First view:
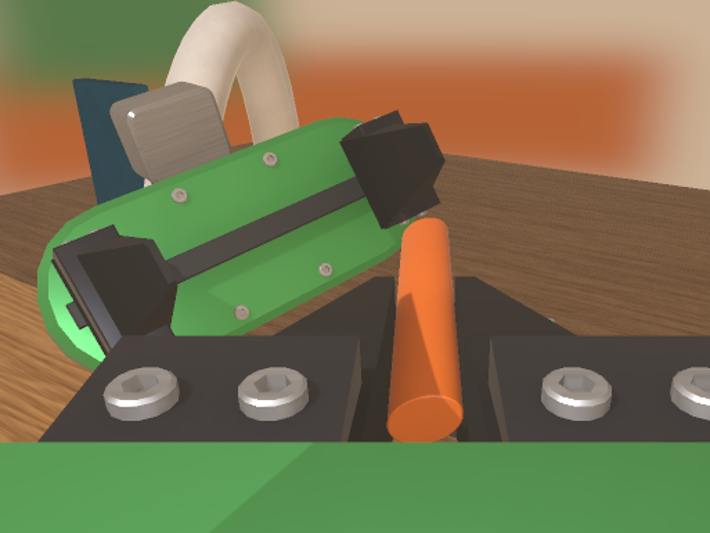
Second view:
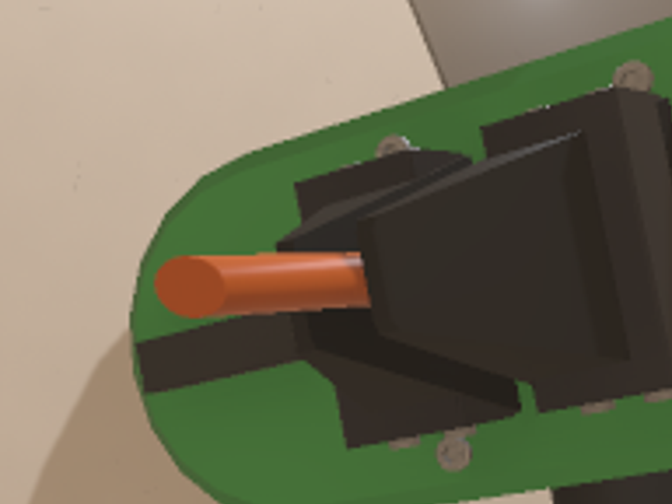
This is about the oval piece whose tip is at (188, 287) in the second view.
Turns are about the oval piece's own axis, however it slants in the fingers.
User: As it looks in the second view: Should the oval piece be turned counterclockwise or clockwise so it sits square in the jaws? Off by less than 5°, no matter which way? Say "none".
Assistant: counterclockwise
